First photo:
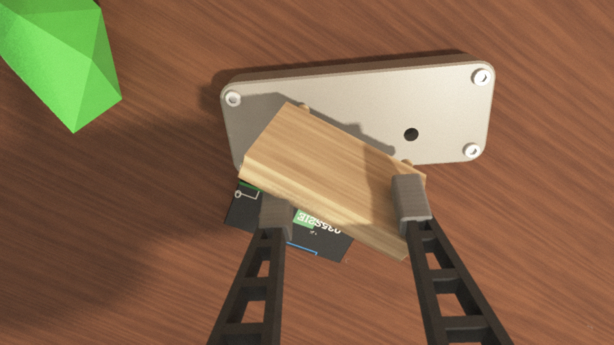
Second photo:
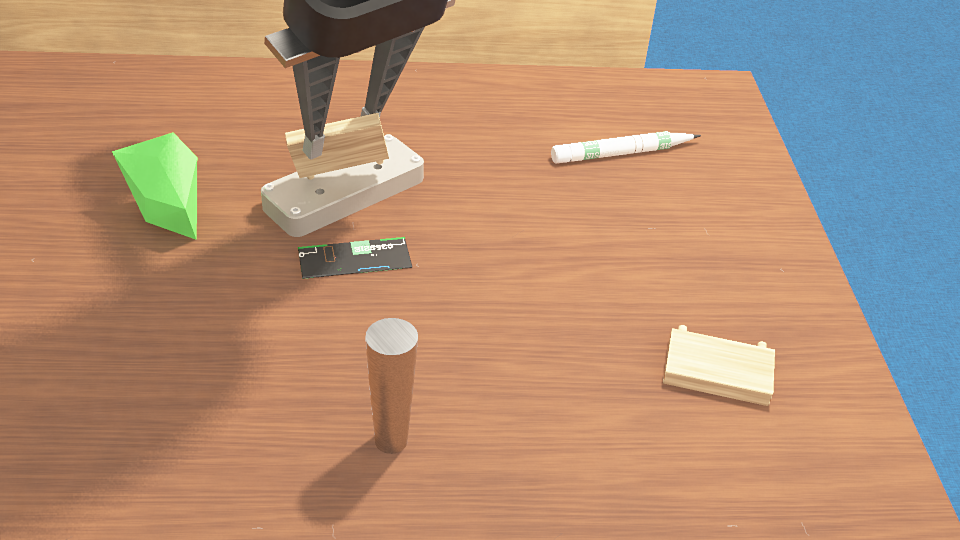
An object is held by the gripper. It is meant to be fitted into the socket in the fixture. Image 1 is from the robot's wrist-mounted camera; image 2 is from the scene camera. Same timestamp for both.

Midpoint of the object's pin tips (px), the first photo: (355,136)
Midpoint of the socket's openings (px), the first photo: (355,138)
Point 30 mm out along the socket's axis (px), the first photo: (363,177)
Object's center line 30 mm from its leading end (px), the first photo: (333,189)
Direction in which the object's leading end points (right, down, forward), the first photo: [0.32, -0.60, 0.73]
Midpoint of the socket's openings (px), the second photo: (349,178)
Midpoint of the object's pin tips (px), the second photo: (345,169)
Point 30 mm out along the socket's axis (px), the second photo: (348,137)
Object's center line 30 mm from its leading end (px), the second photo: (336,139)
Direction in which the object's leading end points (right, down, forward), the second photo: [0.07, 0.49, 0.87]
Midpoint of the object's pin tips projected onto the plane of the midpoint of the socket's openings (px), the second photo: (345,176)
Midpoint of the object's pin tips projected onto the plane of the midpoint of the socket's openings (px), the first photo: (354,130)

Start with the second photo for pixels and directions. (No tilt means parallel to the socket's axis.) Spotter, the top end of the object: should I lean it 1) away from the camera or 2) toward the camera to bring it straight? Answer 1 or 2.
1

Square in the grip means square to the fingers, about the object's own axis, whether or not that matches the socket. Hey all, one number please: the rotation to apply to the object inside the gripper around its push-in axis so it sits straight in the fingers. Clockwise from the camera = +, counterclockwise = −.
-28°

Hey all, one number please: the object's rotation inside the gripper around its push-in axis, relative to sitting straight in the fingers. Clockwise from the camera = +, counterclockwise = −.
28°

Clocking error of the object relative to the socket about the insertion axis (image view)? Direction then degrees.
CW 29 deg

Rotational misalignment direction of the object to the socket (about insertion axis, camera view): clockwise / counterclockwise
clockwise

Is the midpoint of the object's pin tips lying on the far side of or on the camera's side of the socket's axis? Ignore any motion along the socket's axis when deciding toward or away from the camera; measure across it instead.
Far side

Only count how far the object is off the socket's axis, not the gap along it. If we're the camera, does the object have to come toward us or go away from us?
toward us

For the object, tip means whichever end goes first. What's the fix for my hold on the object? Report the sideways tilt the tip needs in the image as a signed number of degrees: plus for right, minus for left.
-9°

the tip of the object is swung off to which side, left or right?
right

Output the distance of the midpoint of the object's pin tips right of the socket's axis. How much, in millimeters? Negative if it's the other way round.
-2.0

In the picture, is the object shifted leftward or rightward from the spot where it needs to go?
It's shifted leftward.
